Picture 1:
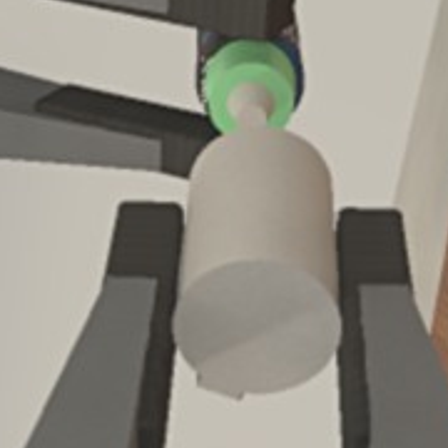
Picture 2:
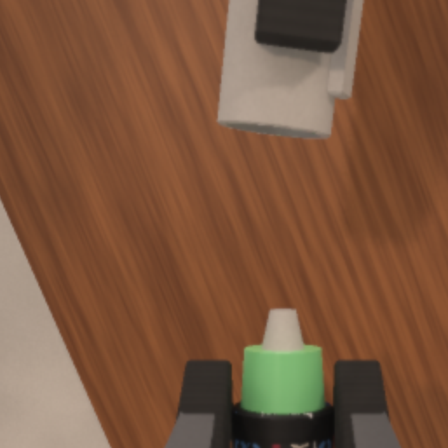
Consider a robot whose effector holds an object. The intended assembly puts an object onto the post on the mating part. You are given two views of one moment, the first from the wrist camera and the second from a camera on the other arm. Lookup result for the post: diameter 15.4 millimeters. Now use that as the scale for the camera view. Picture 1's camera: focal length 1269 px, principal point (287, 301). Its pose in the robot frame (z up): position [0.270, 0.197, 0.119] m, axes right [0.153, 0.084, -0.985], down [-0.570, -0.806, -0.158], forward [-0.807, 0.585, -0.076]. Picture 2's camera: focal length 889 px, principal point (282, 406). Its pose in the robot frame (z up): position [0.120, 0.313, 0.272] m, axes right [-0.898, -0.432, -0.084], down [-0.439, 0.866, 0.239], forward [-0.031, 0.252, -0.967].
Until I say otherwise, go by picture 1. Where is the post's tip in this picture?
(252, 119)
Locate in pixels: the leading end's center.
(261, 188)
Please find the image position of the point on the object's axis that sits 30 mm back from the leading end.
(257, 318)
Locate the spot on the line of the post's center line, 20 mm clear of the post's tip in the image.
(254, 168)
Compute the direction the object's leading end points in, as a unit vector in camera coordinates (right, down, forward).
[0.00, -0.58, 0.81]
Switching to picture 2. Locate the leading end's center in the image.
(273, 130)
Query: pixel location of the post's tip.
(282, 309)
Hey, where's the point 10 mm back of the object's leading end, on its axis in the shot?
(280, 70)
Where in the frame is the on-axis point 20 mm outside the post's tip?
(282, 194)
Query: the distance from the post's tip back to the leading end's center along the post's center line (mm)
31 mm
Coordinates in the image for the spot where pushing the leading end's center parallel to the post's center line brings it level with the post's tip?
(274, 309)
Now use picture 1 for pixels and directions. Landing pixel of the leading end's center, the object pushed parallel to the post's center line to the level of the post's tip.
(256, 110)
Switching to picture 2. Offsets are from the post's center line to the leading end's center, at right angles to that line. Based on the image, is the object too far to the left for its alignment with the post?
Yes
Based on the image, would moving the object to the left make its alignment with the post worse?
Yes
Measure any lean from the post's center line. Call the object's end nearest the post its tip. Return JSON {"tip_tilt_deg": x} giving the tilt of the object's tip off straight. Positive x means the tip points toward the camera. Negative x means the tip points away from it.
{"tip_tilt_deg": -2}
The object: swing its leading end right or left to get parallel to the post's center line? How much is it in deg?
right, 7 deg
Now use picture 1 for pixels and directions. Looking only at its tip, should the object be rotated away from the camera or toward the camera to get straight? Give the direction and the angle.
Away from the camera, 7°
